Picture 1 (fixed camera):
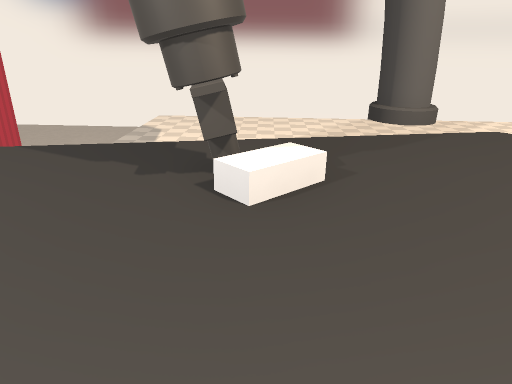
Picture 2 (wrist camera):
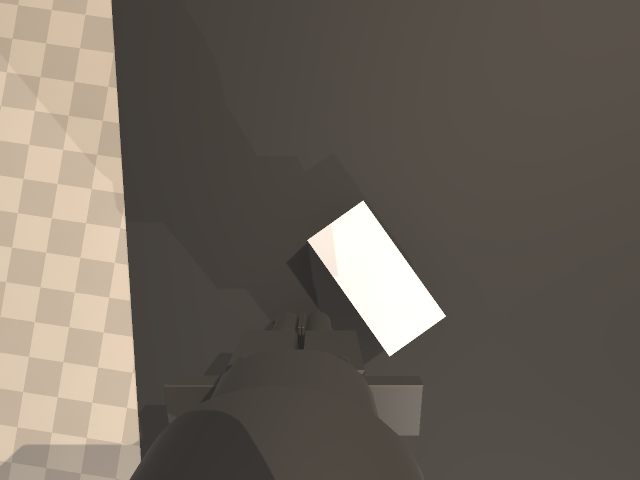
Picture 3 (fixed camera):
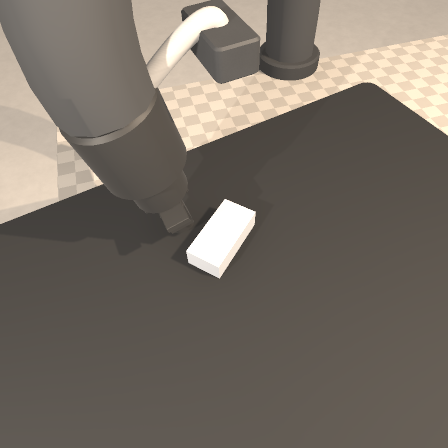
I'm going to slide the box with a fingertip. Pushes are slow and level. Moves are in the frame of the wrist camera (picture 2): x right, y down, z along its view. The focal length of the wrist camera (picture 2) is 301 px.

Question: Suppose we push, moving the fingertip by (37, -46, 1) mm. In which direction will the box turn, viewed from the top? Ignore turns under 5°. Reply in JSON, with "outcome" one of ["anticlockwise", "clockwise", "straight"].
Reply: {"outcome": "clockwise"}

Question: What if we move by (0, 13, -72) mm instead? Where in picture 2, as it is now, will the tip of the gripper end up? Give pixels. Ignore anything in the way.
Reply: (290, 444)
